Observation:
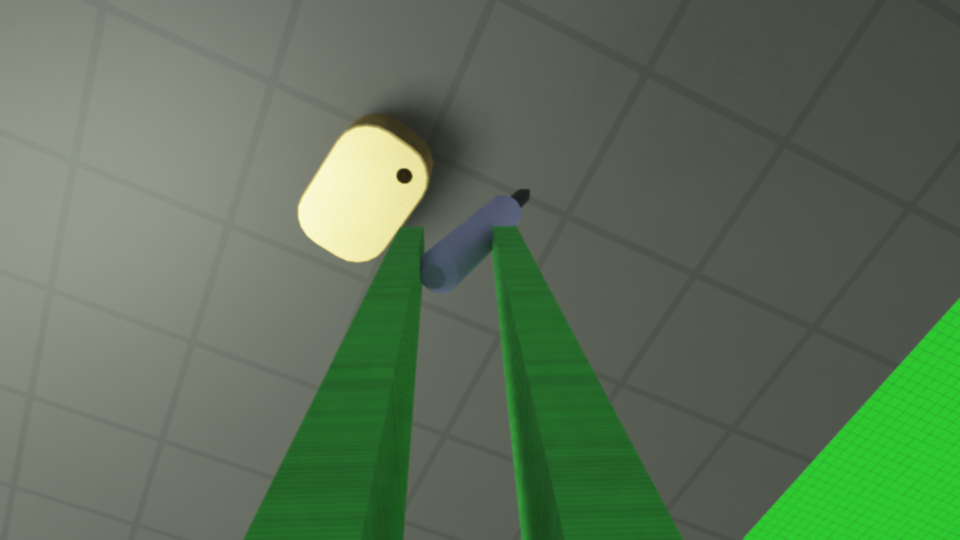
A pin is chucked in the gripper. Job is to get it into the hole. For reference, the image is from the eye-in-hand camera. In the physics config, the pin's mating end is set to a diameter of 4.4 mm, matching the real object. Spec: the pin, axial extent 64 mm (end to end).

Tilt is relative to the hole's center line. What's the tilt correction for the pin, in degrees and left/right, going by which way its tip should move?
21° left
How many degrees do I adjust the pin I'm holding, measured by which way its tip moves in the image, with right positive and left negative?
-21°
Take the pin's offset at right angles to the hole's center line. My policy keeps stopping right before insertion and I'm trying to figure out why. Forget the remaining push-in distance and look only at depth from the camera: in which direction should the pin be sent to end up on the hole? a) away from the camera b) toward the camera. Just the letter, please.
a
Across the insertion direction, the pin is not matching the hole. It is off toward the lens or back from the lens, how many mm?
Toward the lens, 8 mm.
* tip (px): (529, 190)
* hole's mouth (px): (404, 176)
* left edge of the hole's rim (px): (395, 175)
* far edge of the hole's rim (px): (403, 184)
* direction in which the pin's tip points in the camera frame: [0.37, -0.38, 0.85]
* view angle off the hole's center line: 17°
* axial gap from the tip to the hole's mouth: 28 mm
